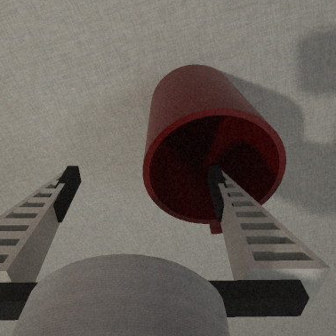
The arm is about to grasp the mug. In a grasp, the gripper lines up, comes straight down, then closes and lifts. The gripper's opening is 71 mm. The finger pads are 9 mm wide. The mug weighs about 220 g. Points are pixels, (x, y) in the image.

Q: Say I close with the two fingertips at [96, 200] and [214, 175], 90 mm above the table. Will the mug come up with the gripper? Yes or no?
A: Yes
